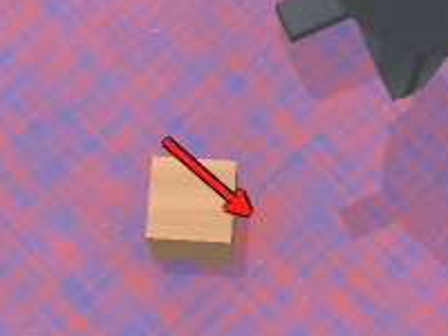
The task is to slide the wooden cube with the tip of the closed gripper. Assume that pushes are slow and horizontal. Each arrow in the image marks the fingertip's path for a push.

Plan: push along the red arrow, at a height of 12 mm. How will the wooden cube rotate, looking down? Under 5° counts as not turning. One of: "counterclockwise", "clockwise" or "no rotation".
clockwise
